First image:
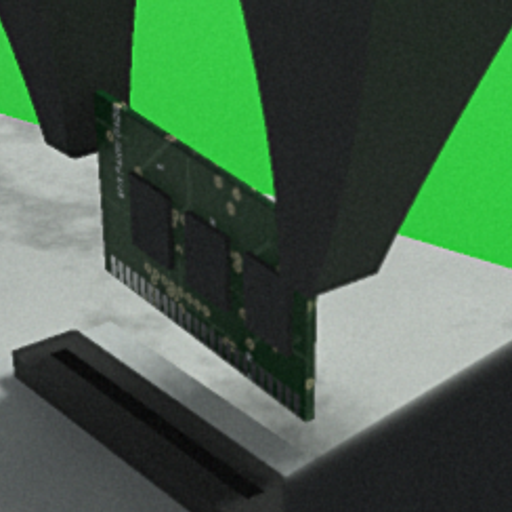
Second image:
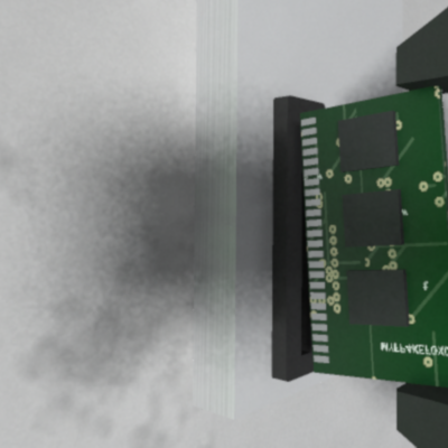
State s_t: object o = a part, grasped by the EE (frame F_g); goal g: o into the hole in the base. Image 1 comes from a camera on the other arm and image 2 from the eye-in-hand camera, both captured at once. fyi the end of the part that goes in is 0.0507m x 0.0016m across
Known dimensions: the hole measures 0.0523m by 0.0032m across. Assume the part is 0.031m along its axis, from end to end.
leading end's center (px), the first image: (203, 341)
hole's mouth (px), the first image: (150, 418)
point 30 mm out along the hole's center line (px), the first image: (141, 235)
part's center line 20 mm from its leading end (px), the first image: (200, 223)
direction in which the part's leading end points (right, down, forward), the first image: [0.00, 0.77, 0.64]
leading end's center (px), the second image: (308, 240)
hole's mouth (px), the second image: (306, 236)
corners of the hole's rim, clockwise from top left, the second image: (302, 118), (311, 120), (310, 352), (301, 355)
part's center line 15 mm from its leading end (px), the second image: (372, 237)
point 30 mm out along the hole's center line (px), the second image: (423, 241)
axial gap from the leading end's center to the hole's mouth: 9.8 mm
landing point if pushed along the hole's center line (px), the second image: (273, 238)
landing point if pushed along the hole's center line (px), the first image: (205, 397)

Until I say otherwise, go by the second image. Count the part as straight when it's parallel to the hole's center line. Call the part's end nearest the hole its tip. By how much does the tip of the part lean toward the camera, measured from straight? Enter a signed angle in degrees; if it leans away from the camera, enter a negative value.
3°

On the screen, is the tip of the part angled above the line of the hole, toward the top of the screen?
No

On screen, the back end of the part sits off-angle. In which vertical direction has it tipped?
Up

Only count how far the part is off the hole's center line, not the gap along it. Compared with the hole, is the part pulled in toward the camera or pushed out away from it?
Pulled in

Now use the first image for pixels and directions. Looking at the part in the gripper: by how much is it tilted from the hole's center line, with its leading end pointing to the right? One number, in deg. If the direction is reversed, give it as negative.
0

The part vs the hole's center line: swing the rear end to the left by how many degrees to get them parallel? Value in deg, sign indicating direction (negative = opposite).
0
